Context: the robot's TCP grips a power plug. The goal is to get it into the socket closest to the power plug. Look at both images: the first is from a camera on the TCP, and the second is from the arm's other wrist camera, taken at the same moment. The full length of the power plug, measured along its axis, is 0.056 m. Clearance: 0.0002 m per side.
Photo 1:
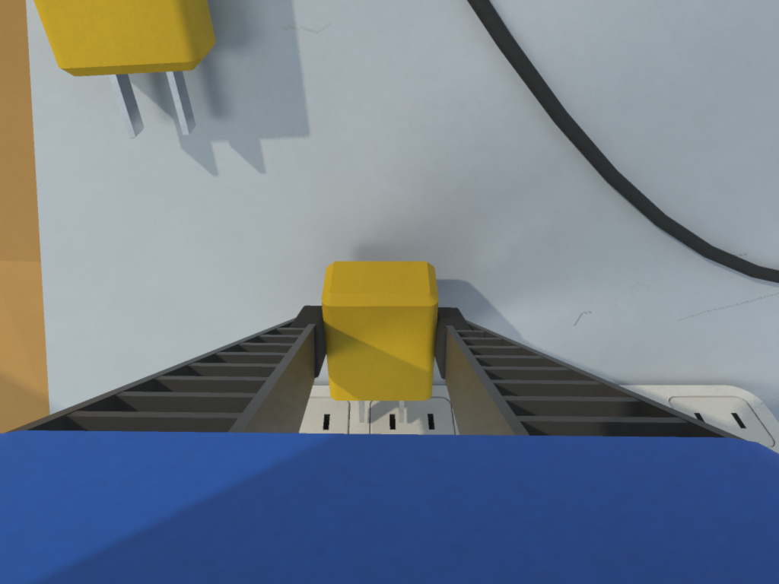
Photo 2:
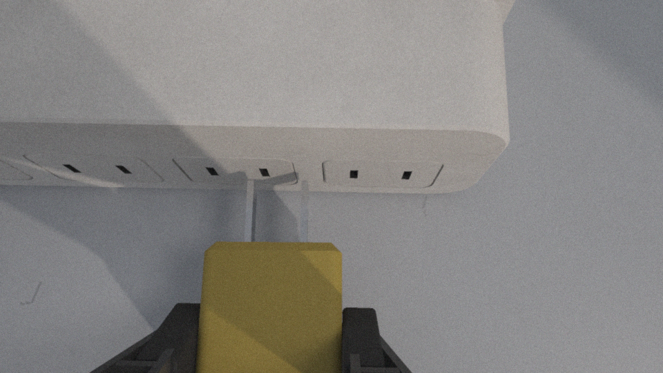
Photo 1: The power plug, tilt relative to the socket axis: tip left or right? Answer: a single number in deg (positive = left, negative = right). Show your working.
Tip at [381, 415]
50 mm back along its center line: [380, 294]
If it were straight, that would be at [383, 292]
The difference has a component of 3.1 px left
At about 3.66 px/mm, that's 3.1 / 3.66 = 0.8 mm
Its back end leans asin(0.8 / 50) = 1° that way, so its tip points right
So: -1

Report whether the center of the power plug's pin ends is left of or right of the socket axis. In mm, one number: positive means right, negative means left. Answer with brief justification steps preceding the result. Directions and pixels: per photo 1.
Tip at [381, 415], socket at [411, 421]
Gap along the axis ≈ 2.6 mm
Pushed straight in, it lands at [381, 421]
Its miss has a component of 30.2 px left
Scale that way ≈ 3.04 px/mm
Offset = 30.2 / 3.04 = 9.9 mm
So: -9.9
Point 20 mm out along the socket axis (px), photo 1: [414, 378]
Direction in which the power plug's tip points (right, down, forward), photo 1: [0.00, 0.79, 0.61]
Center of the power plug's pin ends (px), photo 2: [278, 183]
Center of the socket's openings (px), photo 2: [238, 172]
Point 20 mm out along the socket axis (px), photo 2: [232, 254]
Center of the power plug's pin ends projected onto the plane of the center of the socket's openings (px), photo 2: [279, 173]
